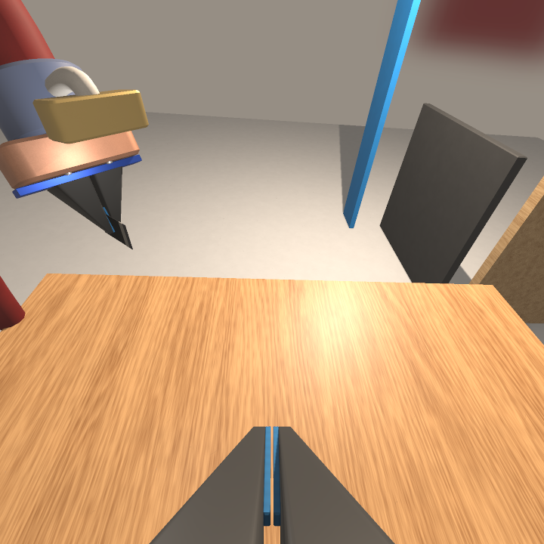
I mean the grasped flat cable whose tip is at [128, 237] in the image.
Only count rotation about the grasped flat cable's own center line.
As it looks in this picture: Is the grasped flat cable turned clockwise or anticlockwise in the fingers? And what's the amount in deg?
1 degree clockwise
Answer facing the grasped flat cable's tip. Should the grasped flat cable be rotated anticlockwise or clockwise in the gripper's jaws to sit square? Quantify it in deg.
1 degree anticlockwise
